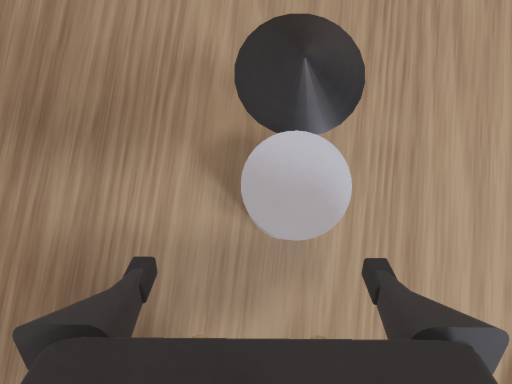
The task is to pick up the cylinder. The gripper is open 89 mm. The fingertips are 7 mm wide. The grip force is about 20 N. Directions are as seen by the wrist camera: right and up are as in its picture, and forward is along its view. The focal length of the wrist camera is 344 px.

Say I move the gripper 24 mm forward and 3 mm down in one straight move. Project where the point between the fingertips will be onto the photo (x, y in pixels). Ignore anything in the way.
(259, 261)

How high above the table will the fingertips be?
34 mm

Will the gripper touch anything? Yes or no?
No

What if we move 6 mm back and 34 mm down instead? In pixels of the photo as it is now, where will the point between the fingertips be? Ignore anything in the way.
(259, 351)

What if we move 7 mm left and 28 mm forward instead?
(244, 254)

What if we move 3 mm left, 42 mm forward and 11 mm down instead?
(253, 268)
